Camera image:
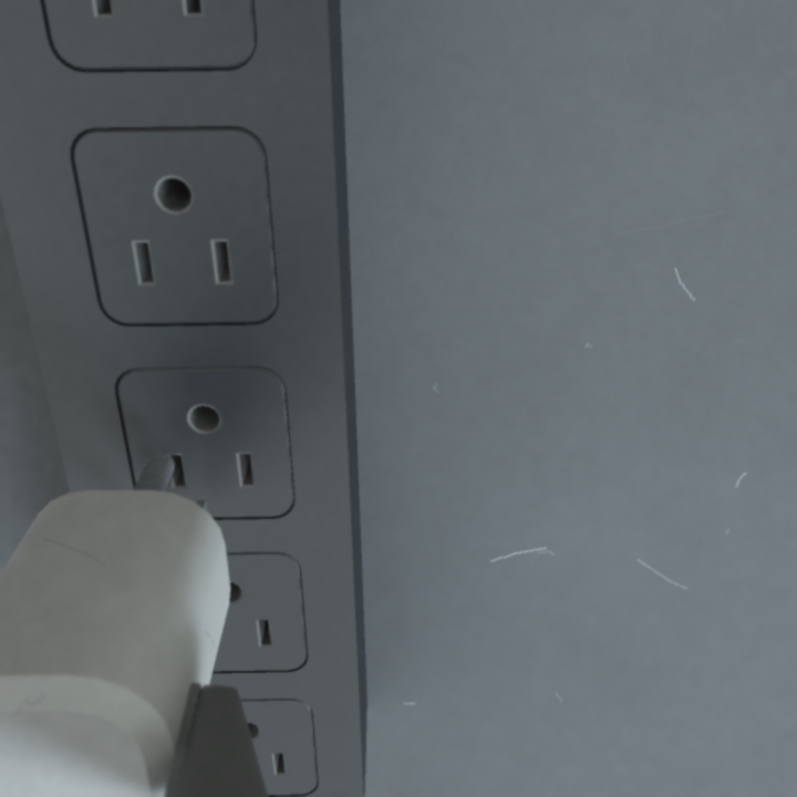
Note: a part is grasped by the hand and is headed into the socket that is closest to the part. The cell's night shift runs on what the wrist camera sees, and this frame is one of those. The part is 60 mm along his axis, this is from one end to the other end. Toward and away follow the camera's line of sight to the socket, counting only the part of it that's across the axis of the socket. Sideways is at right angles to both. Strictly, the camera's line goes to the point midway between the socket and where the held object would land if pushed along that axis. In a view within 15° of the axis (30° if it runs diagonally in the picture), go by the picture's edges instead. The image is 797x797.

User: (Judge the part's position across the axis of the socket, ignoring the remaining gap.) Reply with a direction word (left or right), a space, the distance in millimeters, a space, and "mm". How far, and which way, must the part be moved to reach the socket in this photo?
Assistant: right 4 mm
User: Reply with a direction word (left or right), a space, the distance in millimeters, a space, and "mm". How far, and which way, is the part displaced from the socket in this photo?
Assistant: left 4 mm
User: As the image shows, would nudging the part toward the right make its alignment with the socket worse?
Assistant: No
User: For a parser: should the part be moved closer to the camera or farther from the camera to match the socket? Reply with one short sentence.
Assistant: It should be moved closer to the camera.
